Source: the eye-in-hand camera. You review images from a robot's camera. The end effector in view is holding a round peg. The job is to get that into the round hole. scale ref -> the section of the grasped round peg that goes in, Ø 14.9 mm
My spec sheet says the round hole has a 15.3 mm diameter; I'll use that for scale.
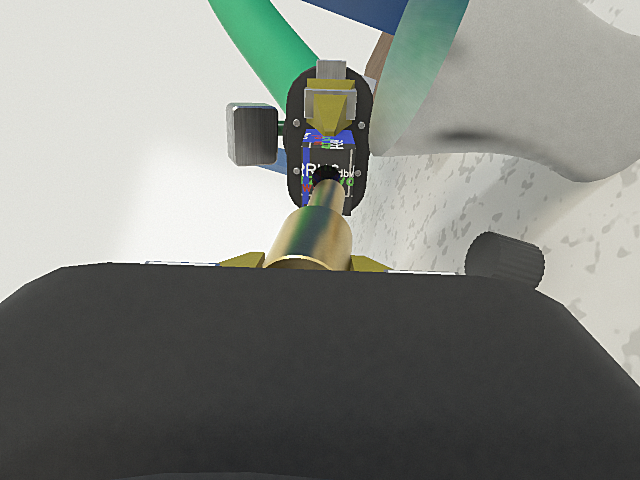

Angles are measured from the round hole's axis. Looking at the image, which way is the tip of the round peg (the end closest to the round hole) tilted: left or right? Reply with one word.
right
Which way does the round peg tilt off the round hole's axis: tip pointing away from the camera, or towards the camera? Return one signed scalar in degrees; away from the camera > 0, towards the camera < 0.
0
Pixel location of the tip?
[329, 194]
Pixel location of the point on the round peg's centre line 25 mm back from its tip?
[322, 216]
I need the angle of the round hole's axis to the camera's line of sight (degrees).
18
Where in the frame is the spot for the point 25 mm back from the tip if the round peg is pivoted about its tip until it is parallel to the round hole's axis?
[329, 216]
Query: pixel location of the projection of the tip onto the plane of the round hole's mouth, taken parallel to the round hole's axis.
[328, 177]
